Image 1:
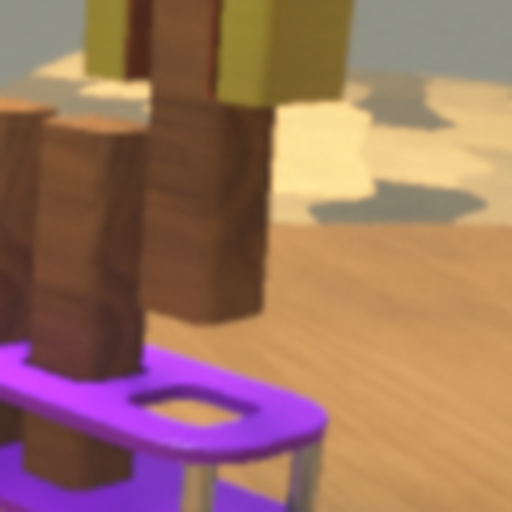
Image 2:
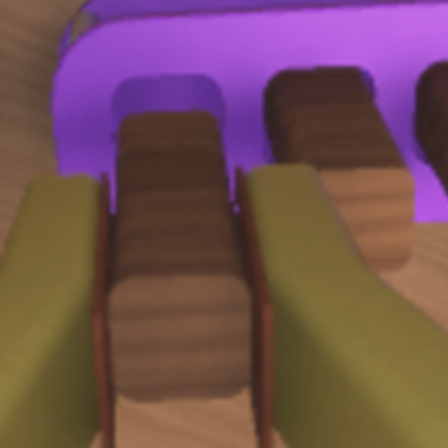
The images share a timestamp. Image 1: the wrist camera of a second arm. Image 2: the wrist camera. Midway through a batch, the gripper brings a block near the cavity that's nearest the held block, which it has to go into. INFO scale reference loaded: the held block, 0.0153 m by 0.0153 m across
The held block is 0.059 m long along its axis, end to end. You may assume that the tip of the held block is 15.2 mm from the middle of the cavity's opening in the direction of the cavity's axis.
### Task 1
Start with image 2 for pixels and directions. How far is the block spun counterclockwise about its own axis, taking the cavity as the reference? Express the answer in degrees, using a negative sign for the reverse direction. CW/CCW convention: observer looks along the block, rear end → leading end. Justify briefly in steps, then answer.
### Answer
Across its leading end, its midline runs from [119, 162] to [220, 158]
Matched to the cavity, that would run from [119, 162] to [220, 157]
So it's rolled about 0°
Answer: 0
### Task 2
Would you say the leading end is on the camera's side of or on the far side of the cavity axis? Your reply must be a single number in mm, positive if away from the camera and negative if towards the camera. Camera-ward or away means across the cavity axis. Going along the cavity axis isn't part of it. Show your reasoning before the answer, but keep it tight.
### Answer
Image 2: leading end at [170, 160], cavity at [168, 128]
Image 1: leading end at [201, 309], cavity at [194, 404]
Let g be the gap along the axis, d the offset away from image 2's camera, and s the offset to the right in image 2
s ≈ 0.0 mm
In image 2 it looks 4.7 mm out along the axis: 0.34 g + 0.94 d = 4.7
In image 1 it looks 14.4 mm out along the axis: 0.96 g + 0.23 d + 0.19 s = 14.4
Solving: g = 15.1 mm, d = -0.5 mm
Answer: -0.5
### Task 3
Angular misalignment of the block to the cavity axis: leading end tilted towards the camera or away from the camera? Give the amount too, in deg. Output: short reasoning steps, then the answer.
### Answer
Leading end at [170, 160]
50 mm back along its center line: [178, 304]
If it were straight, that would be at [180, 318]
The difference has a component of 13.9 px towards the camera
At about 7.64 px/mm, that's 13.9 / 7.64 = 1.8 mm
Its rear end leans asin(1.8 / 50) = 2° that way, so its leading end points away from the camera
Answer: Away, 2°
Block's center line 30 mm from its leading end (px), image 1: [212, 114]
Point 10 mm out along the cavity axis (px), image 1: [200, 341]
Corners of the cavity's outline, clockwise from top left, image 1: [113, 398], [189, 380], [274, 409], [198, 429]
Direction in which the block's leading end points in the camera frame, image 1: [-0.02, 0.97, 0.25]
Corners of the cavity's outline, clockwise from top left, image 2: [109, 77], [222, 71], [224, 177], [116, 183]
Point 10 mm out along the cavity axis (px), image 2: [169, 151]
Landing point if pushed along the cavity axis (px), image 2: [168, 125]
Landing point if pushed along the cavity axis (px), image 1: [192, 404]
